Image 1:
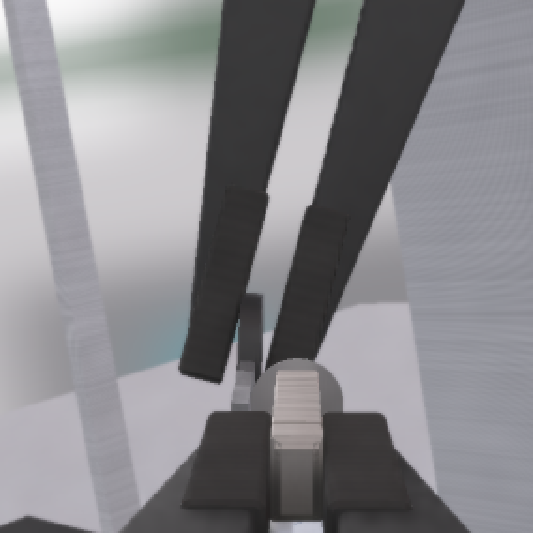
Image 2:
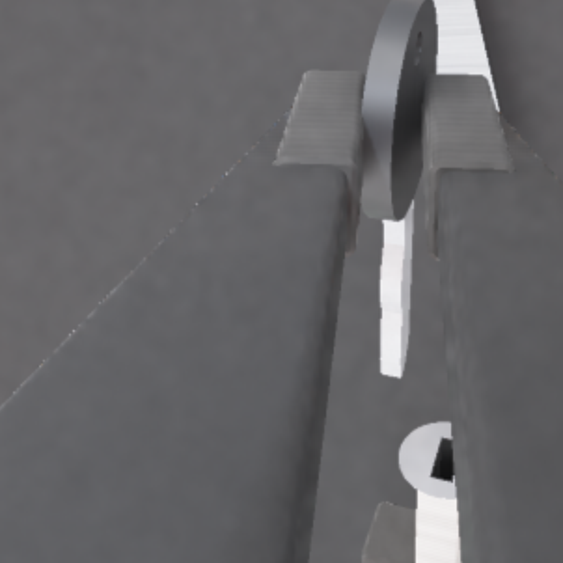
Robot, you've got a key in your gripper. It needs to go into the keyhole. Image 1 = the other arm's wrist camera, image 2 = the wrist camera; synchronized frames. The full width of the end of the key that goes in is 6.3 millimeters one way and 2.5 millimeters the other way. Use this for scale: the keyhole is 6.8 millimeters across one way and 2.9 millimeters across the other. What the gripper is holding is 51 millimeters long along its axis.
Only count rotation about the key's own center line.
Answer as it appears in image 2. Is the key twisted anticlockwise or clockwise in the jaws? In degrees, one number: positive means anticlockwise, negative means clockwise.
-12
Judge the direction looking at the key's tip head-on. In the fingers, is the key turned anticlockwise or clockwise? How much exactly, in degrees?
12 deg anticlockwise
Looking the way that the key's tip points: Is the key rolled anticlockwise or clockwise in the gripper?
Clockwise
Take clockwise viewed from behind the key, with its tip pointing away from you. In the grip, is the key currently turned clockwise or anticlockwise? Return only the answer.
Clockwise
